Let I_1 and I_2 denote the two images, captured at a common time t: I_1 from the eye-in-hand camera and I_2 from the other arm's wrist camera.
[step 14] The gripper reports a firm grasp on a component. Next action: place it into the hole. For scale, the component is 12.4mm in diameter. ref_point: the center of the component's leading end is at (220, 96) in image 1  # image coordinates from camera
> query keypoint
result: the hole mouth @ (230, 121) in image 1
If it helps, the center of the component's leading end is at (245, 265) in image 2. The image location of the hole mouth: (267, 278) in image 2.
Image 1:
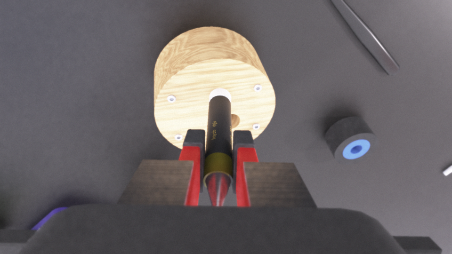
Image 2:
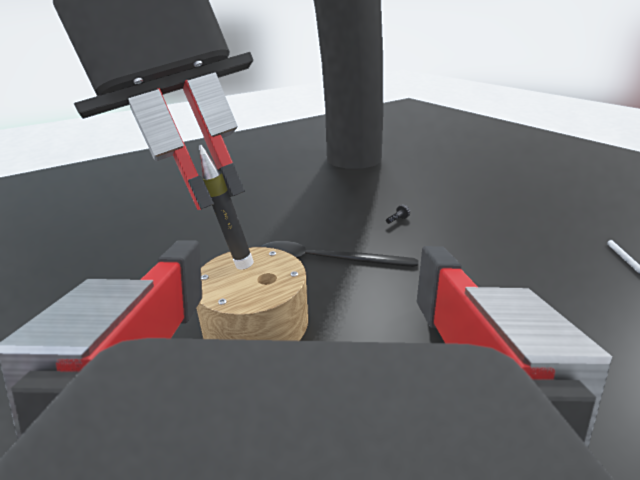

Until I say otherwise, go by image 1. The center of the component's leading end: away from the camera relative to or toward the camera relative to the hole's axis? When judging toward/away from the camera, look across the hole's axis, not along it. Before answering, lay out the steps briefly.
Image 1: leading end at (220, 96), hole at (230, 121)
Image 2: leading end at (245, 265), hole at (267, 278)
Let g be the gap along the axis, d the offset away from image 1's camera, and s the offset to the right in image 1
s ≈ -2.1 mm
In image 1 it looks -15.5 mm out along the axis: 0.68 g + 0.74 d + 0.01 s = -15.5
In image 2 it looks 11.0 mm out along the axis: 0.81 g - 0.49 d + 0.31 s = 11.0
Solving: g = 1.1 mm, d = -21.9 mm
Final answer: Toward
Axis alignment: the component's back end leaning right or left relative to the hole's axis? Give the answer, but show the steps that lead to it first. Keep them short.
Leading end at (220, 96)
50 mm back along its center line: (218, 154)
If it were straight, that would be at (236, 160)
The difference has a component of 15.4 px left
At about 2.17 px/mm, that's 15.4 / 2.17 = 7.1 mm
Its back end leans asin(7.1 / 50) = 8° that way, so its leading end points right
Final answer: Left
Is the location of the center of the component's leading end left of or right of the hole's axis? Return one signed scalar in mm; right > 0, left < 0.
-2.1
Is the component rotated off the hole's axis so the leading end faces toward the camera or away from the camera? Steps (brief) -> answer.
Leading end at (220, 96)
50 mm back along its center line: (218, 154)
If it were straight, that would be at (236, 160)
The difference has a component of 8.8 px toward the camera
At about 1.44 px/mm, that's 8.8 / 1.44 = 6.1 mm
Its back end leans asin(6.1 / 50) = 7° that way, so its leading end points away from the camera
Final answer: Away
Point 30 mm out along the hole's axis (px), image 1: (239, 156)
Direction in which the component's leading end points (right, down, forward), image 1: [0.00, -0.60, 0.80]
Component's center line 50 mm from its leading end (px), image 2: (220, 200)
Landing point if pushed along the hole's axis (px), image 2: (245, 266)
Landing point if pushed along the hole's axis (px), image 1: (219, 95)
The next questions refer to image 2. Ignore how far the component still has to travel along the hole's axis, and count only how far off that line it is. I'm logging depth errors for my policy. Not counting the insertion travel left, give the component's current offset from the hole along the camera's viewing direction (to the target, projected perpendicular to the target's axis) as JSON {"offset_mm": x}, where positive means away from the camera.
{"offset_mm": 17.8}
